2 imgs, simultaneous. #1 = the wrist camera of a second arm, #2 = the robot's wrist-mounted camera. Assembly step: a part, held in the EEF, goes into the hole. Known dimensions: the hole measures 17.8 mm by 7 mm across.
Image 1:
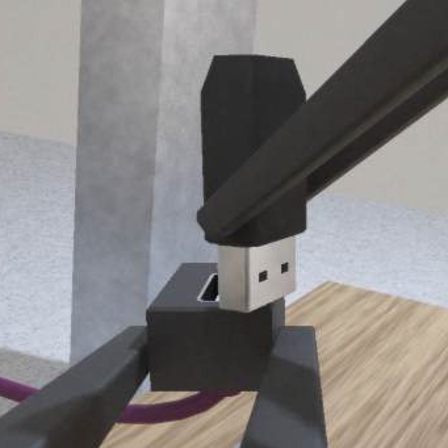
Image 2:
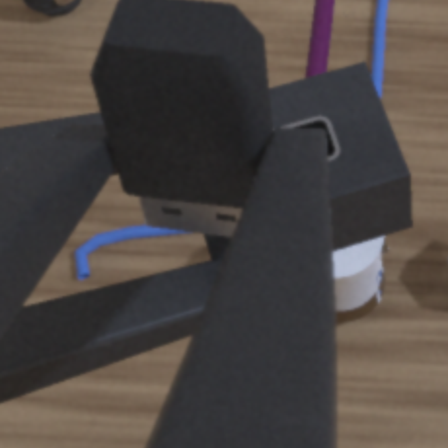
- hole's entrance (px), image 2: (274, 152)
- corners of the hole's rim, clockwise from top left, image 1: (214, 274), (248, 274), (237, 300), (199, 300)
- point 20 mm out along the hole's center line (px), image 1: (221, 184)

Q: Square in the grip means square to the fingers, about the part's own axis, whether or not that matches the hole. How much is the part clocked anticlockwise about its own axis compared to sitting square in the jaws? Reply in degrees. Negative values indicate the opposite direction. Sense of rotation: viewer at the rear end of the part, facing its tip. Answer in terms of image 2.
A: -6.5

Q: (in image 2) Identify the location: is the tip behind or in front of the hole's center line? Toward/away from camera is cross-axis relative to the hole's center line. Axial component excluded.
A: in front

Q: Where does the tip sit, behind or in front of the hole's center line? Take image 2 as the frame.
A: in front
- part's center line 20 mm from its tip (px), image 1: (257, 188)

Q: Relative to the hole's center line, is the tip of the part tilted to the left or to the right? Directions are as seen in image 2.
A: left

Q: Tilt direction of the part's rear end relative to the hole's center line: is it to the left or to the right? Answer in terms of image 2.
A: right
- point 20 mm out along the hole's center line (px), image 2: (257, 71)

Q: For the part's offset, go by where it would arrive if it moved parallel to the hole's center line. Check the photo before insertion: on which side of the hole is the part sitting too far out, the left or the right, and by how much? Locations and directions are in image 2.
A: The left, 11.4 mm

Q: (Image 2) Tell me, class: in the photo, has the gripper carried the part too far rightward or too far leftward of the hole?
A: It has carried it too far leftward.
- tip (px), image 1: (259, 299)
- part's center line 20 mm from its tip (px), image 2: (193, 134)
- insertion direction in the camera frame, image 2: [0.03, 0.65, 0.76]
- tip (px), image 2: (208, 214)
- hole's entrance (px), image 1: (225, 286)

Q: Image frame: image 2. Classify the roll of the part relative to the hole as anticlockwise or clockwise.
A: clockwise

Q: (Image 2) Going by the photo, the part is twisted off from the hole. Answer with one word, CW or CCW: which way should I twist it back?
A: CCW
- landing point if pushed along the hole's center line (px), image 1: (259, 305)
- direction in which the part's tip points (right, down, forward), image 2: [-0.02, 0.66, 0.75]
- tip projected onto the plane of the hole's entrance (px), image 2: (209, 218)
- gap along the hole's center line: 1.1 mm

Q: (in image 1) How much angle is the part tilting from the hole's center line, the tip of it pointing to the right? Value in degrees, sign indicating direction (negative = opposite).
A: -0.6
